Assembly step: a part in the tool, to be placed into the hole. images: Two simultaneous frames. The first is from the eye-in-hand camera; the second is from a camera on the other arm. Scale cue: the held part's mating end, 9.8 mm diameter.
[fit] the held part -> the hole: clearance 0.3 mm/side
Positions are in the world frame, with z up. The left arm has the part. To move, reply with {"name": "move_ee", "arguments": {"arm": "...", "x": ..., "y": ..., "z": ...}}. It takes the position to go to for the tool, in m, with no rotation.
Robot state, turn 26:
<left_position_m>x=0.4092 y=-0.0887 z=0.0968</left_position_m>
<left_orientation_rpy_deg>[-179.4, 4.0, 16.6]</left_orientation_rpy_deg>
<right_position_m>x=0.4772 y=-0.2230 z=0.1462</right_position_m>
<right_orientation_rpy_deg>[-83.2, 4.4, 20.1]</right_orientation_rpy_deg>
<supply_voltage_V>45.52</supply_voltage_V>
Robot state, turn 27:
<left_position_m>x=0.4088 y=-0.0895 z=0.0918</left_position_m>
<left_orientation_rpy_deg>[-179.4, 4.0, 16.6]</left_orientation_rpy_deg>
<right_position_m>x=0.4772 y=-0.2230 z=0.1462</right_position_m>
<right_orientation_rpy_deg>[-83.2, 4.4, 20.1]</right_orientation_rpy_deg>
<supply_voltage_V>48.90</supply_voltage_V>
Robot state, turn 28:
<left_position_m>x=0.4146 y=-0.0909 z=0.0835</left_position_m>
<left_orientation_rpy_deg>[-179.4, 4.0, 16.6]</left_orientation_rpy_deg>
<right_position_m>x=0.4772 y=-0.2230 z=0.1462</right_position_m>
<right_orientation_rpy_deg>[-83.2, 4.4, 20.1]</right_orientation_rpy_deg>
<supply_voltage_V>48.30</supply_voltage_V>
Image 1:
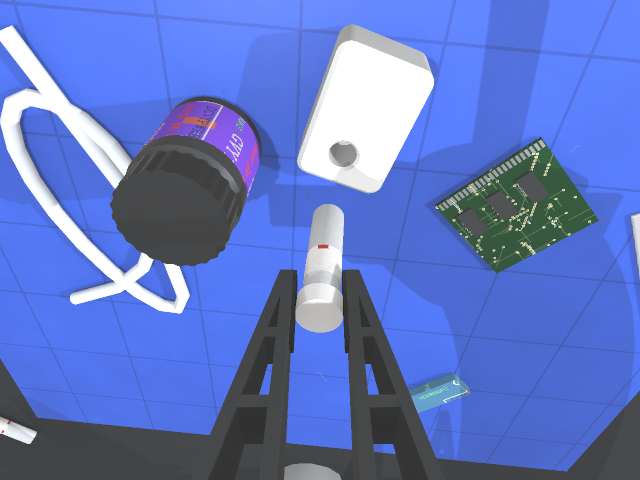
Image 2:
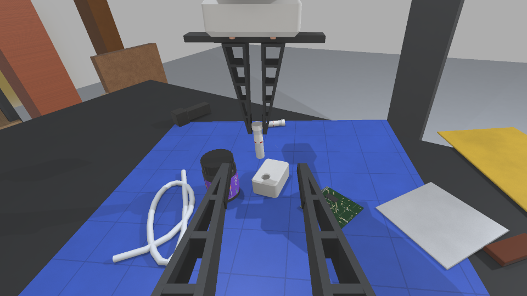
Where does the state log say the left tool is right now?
x=0.4146 y=-0.0909 z=0.0835
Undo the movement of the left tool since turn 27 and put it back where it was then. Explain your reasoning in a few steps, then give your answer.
Now at x=0.4146 y=-0.0909 z=0.0835
Move by x=-0.0058 y=0.0014 z=0.0083
x: 0.4146 - 0.0058 = 0.4088
y: -0.0909 + 0.0014 = -0.0895
z: 0.0835 + 0.0083 = 0.0918
Answer: {"name": "move_ee", "arguments": {"arm": "left", "x": 0.4088, "y": -0.0895, "z": 0.0918}}
